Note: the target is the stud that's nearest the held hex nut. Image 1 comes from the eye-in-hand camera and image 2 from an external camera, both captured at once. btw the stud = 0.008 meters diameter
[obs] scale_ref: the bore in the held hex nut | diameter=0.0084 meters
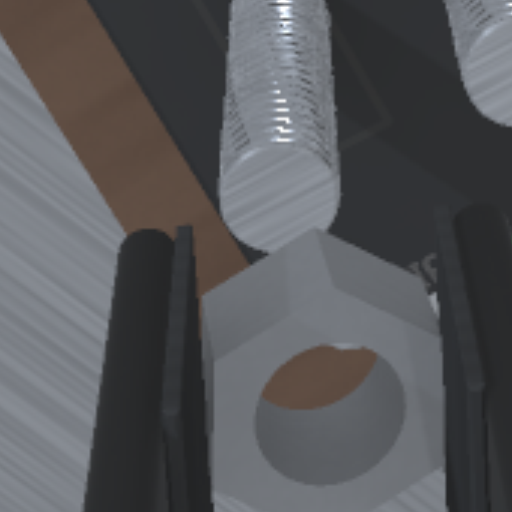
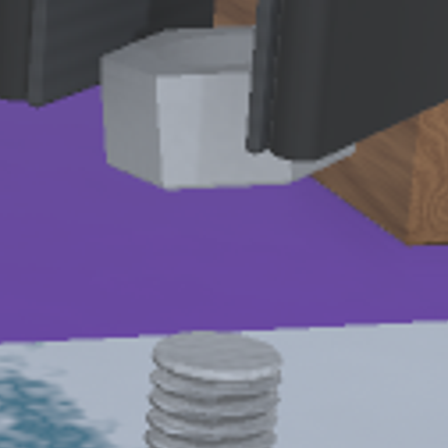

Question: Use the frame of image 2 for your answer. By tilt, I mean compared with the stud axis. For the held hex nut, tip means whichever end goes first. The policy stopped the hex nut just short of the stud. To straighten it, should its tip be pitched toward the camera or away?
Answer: Its tip should be pitched away from the camera.
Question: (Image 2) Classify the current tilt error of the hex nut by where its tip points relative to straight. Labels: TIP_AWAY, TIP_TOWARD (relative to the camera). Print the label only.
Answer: TIP_TOWARD
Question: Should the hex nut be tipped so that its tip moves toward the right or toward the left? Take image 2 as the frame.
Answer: Its tip should move toward the left.
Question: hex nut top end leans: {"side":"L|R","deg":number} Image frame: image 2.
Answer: {"side":"L","deg":9}
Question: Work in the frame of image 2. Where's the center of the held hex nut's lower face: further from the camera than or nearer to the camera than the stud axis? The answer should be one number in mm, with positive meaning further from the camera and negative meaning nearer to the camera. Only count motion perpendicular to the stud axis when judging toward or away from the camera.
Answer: 3.2
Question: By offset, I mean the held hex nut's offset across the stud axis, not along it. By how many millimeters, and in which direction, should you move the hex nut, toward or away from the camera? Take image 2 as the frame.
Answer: 3.2 mm toward the camera
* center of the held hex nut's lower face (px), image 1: (310, 343)
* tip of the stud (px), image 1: (279, 200)
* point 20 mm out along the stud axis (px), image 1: (278, 406)
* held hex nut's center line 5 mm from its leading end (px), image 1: (325, 394)
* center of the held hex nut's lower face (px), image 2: (231, 161)
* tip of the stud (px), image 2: (218, 351)
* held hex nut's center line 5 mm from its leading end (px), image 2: (226, 79)
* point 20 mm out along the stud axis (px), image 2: (249, 25)
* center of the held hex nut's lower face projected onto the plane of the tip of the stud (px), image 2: (215, 333)
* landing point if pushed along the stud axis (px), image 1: (307, 238)
